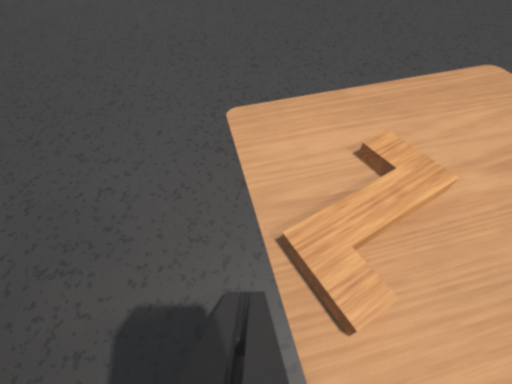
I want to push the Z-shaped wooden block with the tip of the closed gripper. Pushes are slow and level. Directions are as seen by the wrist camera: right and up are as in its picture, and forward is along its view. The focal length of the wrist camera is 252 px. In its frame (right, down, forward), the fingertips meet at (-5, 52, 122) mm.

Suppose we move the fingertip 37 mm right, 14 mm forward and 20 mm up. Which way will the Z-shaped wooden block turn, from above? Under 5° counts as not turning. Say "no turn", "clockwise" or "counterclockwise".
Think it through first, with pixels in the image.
The push goes from (245, 297) to (314, 249).
In the image, it goes mostly right.
The center of mass is at (373, 209).
The push's line passes through the center of mass.
Pushing right, through the center of mass, slides it with almost no turn.
Answer: no turn
